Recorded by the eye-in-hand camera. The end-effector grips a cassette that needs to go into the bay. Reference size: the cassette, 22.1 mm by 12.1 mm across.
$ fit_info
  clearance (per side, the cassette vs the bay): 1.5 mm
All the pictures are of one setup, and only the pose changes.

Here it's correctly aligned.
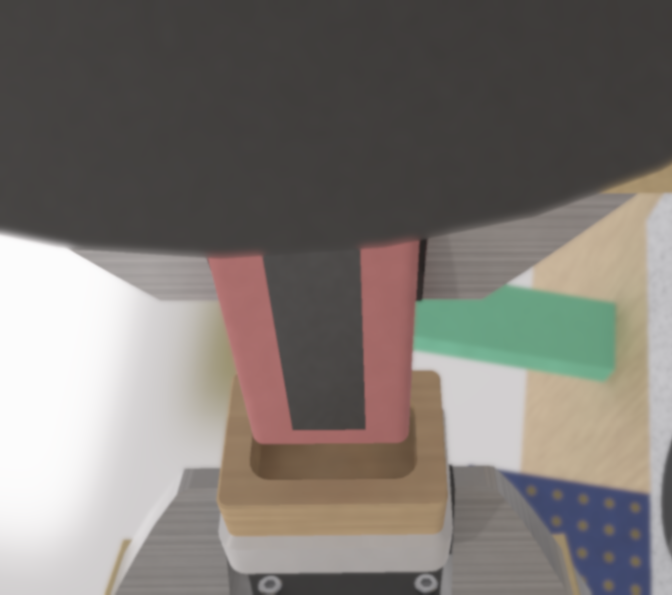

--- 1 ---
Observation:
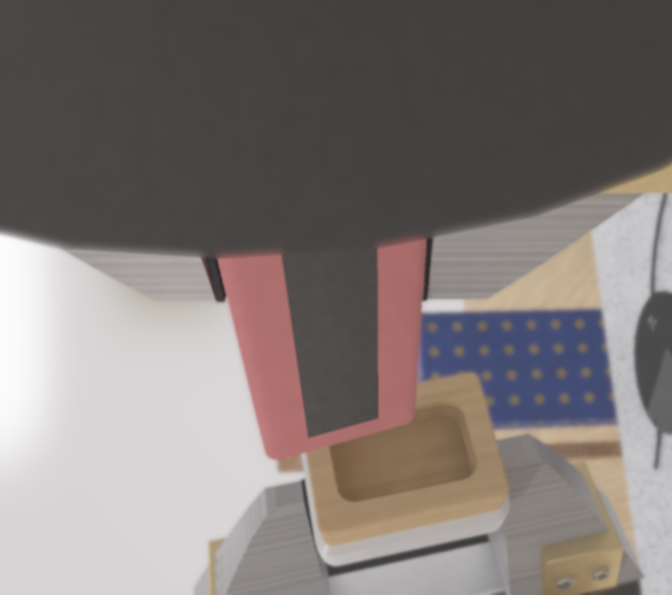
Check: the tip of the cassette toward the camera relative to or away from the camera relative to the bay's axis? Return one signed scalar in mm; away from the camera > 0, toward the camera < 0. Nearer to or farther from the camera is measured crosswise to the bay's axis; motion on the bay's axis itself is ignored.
-1
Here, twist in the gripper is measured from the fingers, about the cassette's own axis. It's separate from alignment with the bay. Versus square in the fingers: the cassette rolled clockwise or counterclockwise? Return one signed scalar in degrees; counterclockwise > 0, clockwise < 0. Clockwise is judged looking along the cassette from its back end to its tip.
17.2
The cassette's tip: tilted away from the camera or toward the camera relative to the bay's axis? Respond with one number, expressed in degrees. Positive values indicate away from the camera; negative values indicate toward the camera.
-10.6
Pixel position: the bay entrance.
(401, 449)
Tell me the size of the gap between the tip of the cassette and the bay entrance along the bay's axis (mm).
27 mm

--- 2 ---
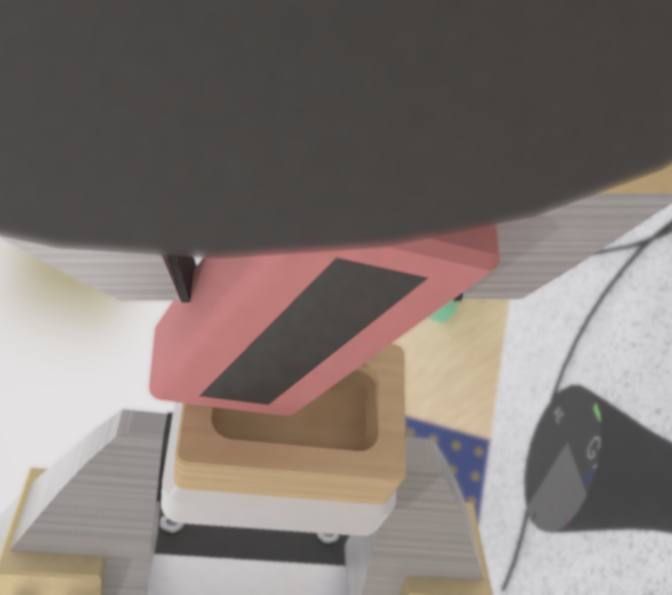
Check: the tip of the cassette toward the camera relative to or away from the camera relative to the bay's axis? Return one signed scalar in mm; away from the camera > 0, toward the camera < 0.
0
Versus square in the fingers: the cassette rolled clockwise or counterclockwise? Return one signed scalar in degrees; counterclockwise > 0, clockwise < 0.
1.1
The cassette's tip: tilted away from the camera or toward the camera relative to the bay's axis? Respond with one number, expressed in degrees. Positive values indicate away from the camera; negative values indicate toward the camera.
3.8
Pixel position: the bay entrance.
(298, 398)
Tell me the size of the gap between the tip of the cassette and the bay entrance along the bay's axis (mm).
3 mm

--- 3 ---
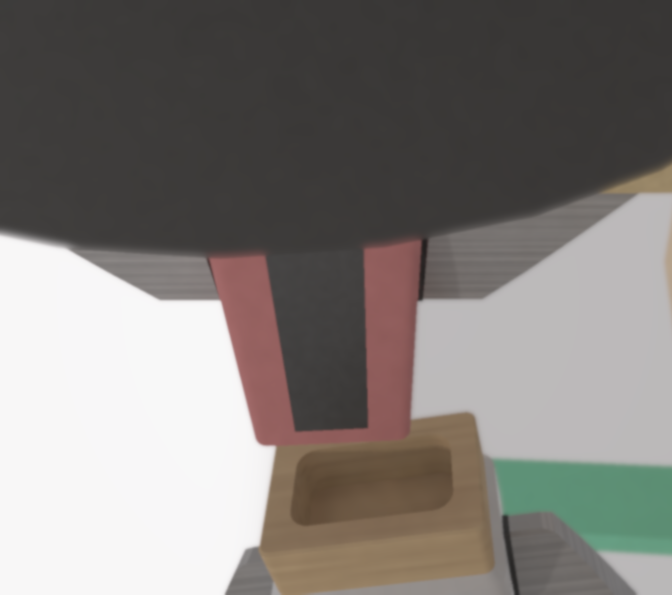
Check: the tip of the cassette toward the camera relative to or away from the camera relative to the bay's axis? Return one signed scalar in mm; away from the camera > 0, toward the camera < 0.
2
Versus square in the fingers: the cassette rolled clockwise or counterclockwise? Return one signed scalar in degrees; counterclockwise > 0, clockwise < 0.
2.6
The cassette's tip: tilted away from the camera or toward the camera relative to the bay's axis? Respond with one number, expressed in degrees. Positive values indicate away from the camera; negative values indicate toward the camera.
17.7
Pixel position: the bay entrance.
(371, 478)
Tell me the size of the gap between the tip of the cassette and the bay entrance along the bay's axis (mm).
14 mm
